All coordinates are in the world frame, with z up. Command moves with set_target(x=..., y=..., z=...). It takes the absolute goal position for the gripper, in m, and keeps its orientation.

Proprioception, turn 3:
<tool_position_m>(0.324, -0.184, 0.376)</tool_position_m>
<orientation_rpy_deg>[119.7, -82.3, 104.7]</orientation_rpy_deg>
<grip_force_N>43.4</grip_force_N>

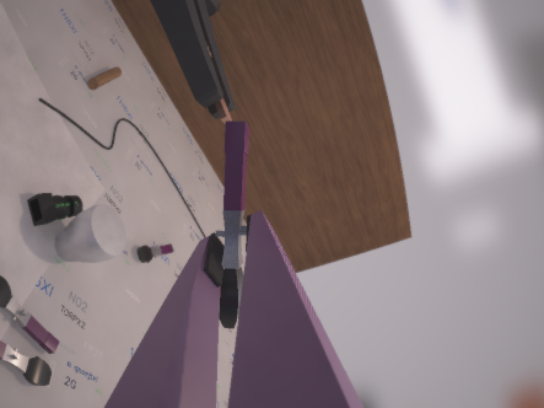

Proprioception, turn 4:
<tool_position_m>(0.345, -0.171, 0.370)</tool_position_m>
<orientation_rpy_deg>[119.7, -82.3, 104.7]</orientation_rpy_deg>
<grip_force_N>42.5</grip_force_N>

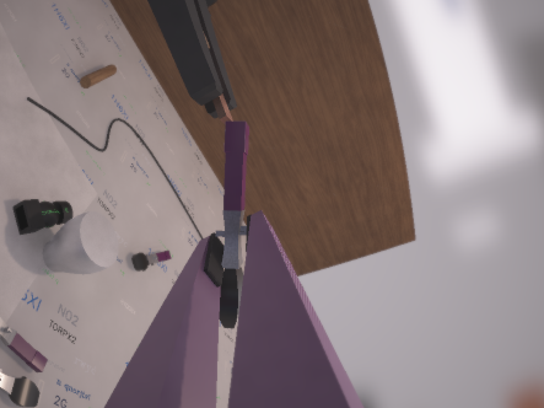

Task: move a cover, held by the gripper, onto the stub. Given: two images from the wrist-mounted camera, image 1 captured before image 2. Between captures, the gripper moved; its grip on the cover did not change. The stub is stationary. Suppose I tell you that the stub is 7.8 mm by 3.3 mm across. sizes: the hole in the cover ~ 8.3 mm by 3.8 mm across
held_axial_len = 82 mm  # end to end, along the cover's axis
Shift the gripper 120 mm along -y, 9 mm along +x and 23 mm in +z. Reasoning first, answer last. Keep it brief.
Now at (0.345, -0.171, 0.370)
Move by (0.009, -0.120, 0.023)
x: 0.345 + 0.009 = 0.354
y: -0.171 - 0.120 = -0.291
z: 0.370 + 0.023 = 0.393
Answer: set_target(x=0.354, y=-0.291, z=0.393)
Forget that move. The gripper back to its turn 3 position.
set_target(x=0.324, y=-0.184, z=0.376)
